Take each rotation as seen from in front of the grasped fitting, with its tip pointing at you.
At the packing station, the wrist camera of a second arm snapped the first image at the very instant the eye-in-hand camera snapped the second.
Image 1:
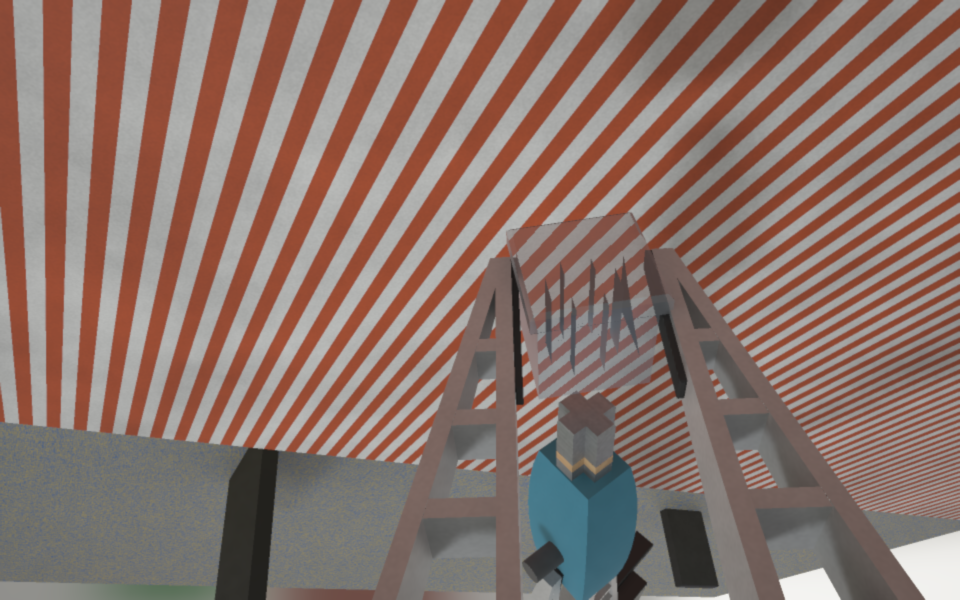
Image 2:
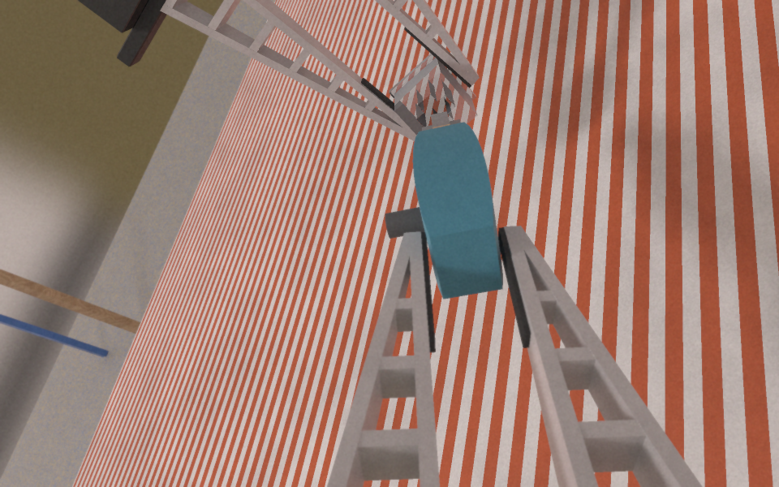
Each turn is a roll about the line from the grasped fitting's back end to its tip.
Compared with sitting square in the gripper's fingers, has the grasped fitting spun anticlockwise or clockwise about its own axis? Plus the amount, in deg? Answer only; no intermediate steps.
8° clockwise
